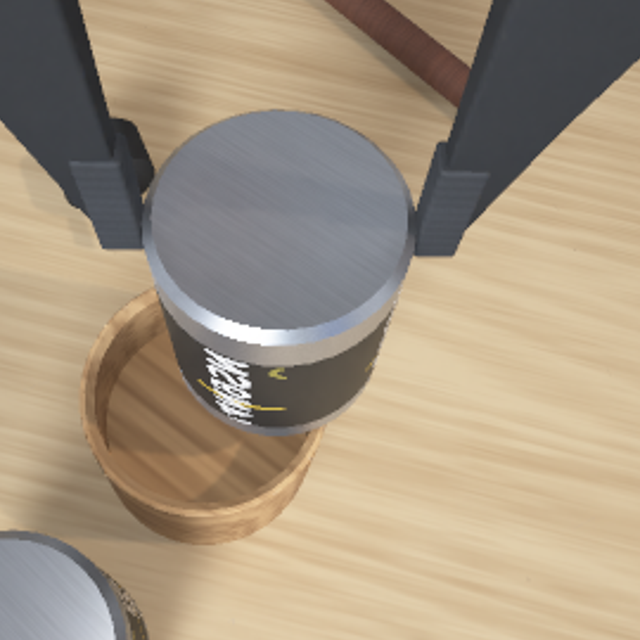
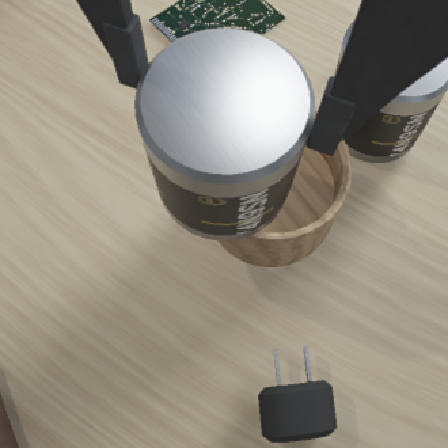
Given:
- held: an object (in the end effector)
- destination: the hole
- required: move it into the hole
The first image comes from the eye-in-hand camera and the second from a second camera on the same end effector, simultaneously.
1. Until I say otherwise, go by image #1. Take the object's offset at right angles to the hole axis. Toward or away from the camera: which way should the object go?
Toward the camera
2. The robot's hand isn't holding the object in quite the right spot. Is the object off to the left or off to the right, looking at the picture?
It's off to the right.
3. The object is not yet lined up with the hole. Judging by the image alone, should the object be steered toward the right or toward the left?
Toward the left
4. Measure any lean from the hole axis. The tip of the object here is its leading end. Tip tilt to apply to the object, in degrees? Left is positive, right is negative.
+3°
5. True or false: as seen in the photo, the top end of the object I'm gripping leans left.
True
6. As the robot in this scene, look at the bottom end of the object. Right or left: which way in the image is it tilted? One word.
right
